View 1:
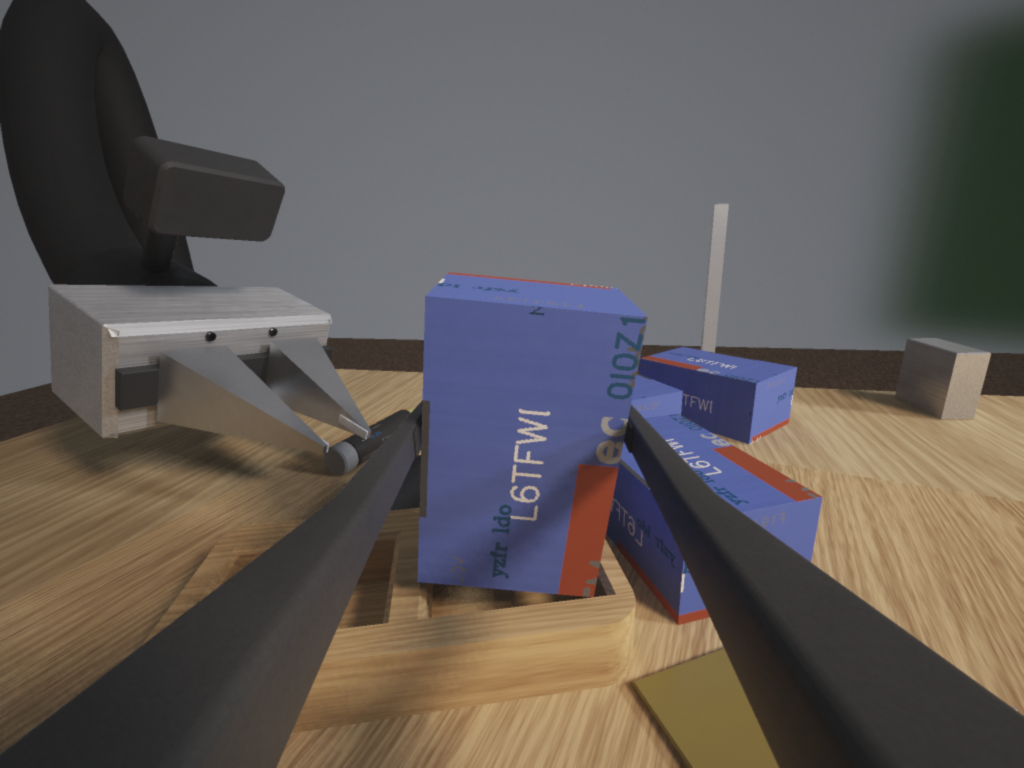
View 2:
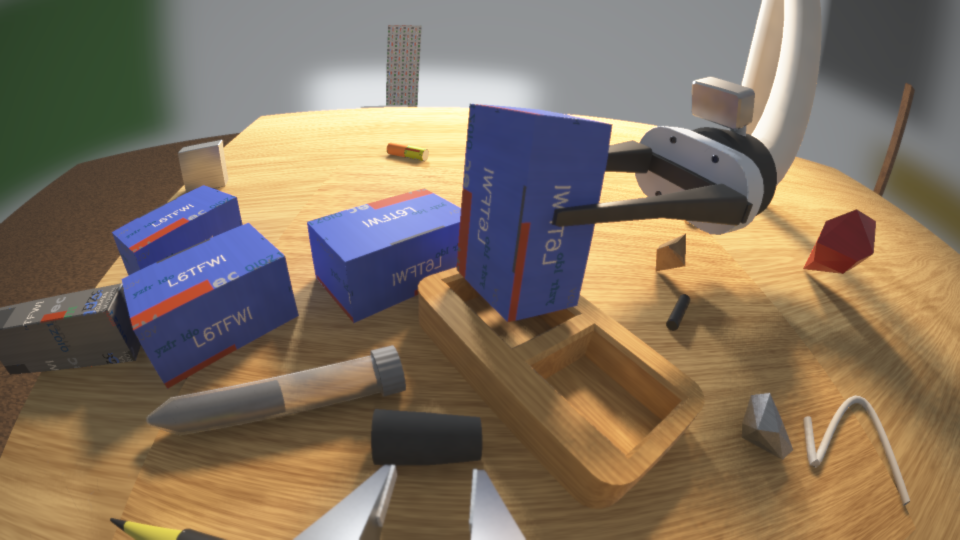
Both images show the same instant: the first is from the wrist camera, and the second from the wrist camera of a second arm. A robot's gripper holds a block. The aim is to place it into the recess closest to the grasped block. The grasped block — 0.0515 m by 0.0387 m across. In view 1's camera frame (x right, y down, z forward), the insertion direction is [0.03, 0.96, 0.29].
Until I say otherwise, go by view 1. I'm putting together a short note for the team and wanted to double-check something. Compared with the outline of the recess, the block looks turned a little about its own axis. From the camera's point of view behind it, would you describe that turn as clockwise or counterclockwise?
Clockwise
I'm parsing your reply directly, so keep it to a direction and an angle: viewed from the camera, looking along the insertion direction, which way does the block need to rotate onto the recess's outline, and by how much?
counterclockwise 9°
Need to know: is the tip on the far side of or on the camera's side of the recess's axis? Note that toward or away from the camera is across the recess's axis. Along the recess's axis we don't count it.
camera's side
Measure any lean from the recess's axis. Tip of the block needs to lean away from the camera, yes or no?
No
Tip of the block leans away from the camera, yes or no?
Yes
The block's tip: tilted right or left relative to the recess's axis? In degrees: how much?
left, 7°
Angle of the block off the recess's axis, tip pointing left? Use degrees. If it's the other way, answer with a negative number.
7
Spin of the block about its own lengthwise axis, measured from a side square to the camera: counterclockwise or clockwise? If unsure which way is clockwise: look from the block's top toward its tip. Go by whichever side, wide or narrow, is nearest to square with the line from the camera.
counterclockwise
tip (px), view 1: (507, 545)
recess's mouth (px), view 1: (509, 557)
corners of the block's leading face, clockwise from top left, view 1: (439, 504), (579, 516), (593, 597), (417, 582)
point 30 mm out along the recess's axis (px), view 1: (506, 477)
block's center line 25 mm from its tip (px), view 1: (514, 480)
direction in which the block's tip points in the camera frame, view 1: [-0.09, 0.93, 0.36]
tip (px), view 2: (514, 287)
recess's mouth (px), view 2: (510, 296)
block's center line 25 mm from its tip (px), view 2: (520, 239)
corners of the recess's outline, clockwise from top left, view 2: (445, 280), (508, 259), (577, 312), (512, 345)
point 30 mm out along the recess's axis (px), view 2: (518, 244)
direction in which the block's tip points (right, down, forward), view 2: [-0.09, 0.90, 0.43]
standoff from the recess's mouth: 6 mm
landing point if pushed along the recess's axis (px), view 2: (512, 296)
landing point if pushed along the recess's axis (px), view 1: (508, 560)
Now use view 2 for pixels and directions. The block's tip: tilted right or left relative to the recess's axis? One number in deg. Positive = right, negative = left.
1
